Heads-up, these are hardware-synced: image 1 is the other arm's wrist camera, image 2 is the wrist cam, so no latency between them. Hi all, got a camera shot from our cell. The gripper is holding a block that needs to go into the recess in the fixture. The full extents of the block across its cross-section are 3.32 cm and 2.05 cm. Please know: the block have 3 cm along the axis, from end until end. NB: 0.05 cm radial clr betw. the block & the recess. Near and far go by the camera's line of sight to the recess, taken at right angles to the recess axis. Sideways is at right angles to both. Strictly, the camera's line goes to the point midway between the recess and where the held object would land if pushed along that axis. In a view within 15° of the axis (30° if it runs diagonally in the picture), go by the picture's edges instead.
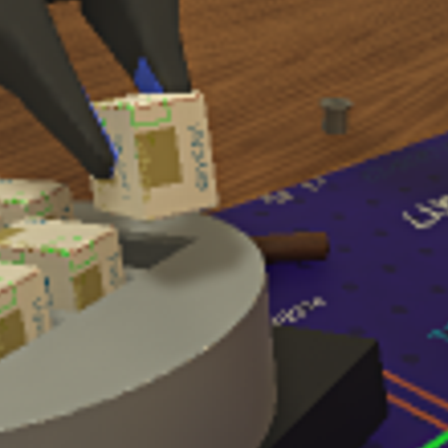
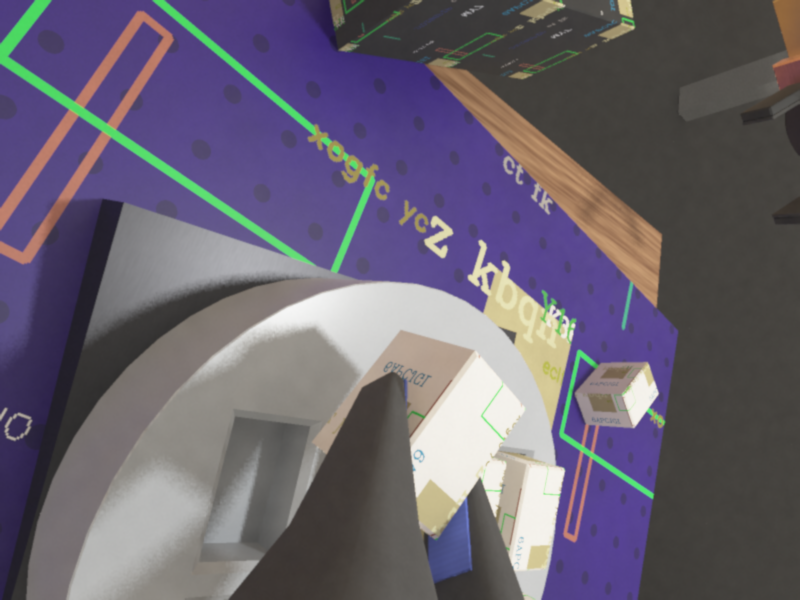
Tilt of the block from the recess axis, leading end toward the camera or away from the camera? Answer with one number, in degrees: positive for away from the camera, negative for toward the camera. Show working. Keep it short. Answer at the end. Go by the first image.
If it were straight, the block would be seen about 73° from end-on
It's seen about 80° from end-on
Its rear end leans 80 - 73 = 7° away from the camera, so its leading end points toward the camera
Answer: -7
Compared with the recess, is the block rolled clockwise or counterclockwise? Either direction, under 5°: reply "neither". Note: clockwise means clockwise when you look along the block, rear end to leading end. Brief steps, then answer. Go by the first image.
Across its leading end, its midline runs from [122, 216] to [185, 202]
Matched to the recess, that would run from [132, 217] to [175, 201]
So it's rolled about 27° clockwise
Answer: clockwise
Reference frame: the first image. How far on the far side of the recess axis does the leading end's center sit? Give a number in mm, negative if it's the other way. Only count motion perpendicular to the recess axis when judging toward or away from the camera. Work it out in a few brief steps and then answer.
The first image: leading end at [154, 209], recess at [122, 247]
The second image: leading end at [382, 408], recess at [261, 492]
Let g be the gap along the axis, d the offset away from the first image's camera, and s the offset to the right in the first image
s ≈ 10.5 mm
In the first image it looks 8.7 mm out along the axis: 0.94 g + 0.33 d - 0.01 s = 8.7
In the second image it looks -30.8 mm across the axis (down is positive): 0.9 d - 0.43 s = -30.8
Solving: g = 19.6 mm, d = -29.2 mm
Answer: -29.2
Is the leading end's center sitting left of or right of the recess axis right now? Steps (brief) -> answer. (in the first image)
Leading end at [154, 209], recess at [122, 247]
Gap along the axis ≈ 19.4 mm
Pushed straight in, it lands at [163, 276]
Its miss has a component of 37.0 px right
Scale that way ≈ 3.52 px/mm
Offset = 37.0 / 3.52 = 10.5 mm
Answer: right
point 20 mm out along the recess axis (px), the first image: [112, 183]
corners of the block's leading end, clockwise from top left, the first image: [99, 210], [160, 197], [214, 207], [148, 222]
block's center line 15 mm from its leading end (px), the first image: [146, 153]
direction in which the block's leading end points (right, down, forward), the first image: [0.16, 0.97, 0.17]
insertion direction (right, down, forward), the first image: [0.17, 0.94, 0.29]
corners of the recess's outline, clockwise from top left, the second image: [238, 418], [314, 427], [282, 562], [201, 565]
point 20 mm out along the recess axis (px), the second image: [302, 520]
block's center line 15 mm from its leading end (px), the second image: [417, 426]
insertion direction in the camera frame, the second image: [-0.63, -0.06, 0.77]
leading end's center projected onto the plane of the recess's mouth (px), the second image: [338, 394]
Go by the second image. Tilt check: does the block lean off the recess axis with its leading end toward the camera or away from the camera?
away
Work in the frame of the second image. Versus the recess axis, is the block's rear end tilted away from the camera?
no
